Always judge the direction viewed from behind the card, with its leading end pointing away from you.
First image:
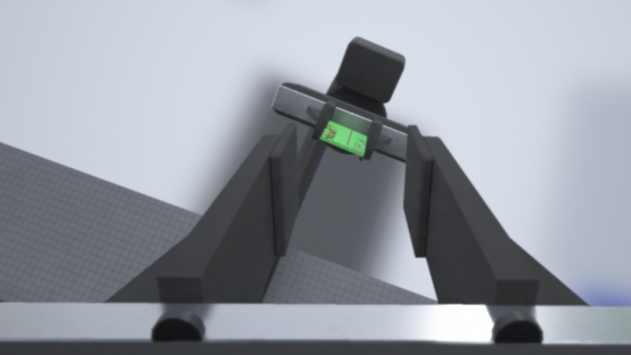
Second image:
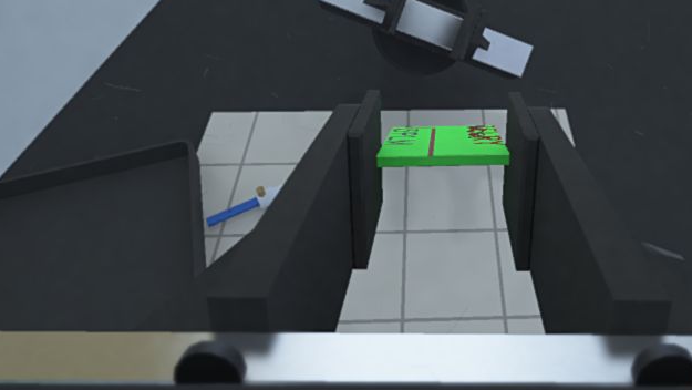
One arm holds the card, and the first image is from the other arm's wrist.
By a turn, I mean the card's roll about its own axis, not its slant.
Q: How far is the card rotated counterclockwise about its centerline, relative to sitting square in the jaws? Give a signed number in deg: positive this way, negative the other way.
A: 2

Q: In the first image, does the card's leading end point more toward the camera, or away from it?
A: toward
